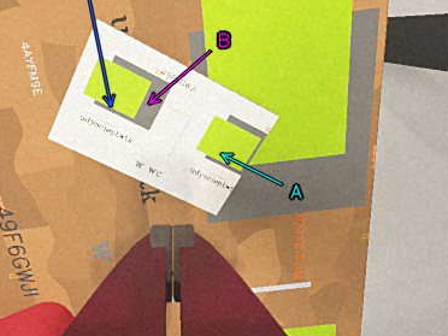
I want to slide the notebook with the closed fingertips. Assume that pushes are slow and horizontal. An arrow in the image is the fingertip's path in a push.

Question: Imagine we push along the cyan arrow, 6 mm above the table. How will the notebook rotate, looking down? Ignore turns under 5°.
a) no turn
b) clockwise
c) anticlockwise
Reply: a
